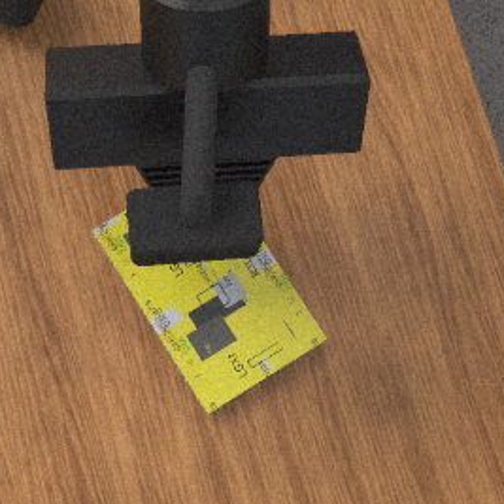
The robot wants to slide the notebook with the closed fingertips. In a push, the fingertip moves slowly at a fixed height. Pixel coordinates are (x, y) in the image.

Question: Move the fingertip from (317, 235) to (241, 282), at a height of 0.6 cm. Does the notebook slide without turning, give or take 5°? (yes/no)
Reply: no
